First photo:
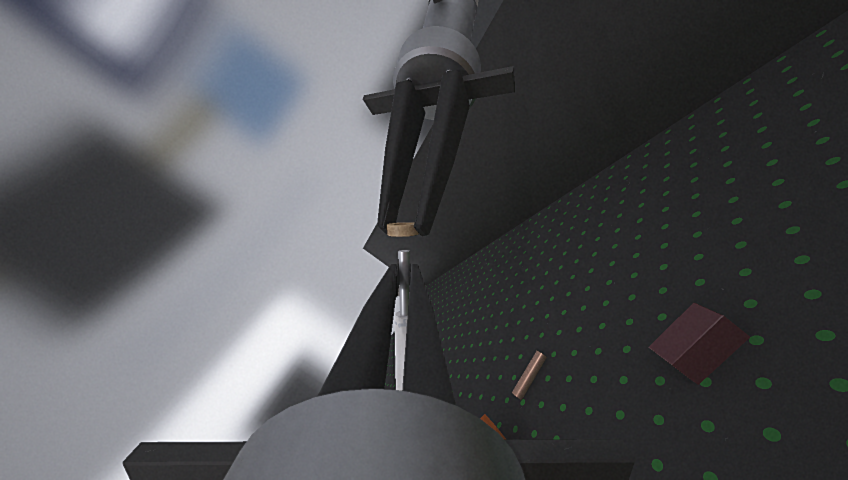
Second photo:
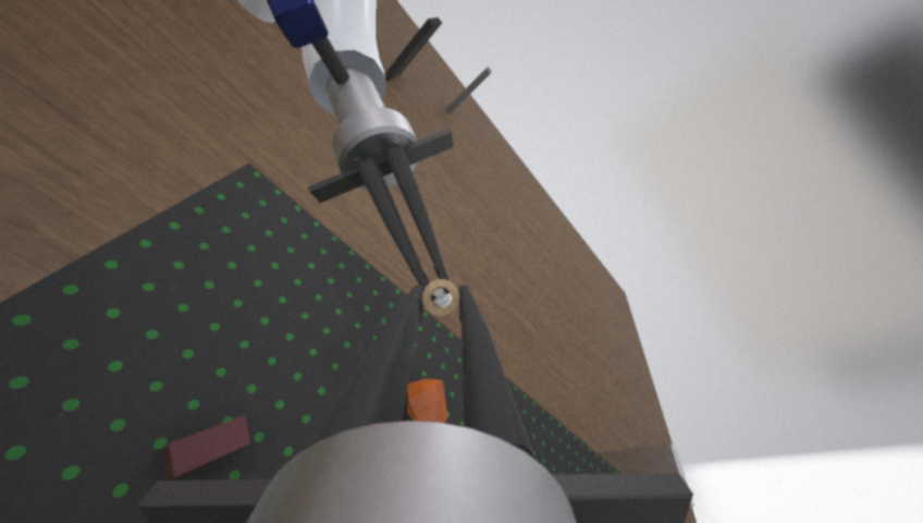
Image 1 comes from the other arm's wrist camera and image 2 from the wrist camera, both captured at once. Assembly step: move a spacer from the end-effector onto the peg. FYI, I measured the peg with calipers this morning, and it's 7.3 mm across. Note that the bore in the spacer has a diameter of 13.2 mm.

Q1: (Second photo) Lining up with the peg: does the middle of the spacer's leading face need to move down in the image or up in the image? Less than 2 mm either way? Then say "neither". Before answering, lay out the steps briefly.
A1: Leading end at (441, 298), peg at (437, 290)
Gap along the axis ≈ 10.5 mm
Pushed straight on, it lands at (442, 299)
Its miss has a component of 9.0 px down in the image
Scale that way ≈ 1.51 px/mm
Offset = 9.0 / 1.51 = 6.0 mm
=> up
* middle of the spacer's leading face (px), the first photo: (403, 234)
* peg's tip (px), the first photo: (404, 250)
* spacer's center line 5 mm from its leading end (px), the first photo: (403, 227)
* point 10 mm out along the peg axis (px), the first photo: (403, 236)
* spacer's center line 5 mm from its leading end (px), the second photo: (441, 297)
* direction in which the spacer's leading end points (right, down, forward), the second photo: [0.00, 0.23, 0.97]
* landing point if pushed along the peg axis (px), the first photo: (404, 249)
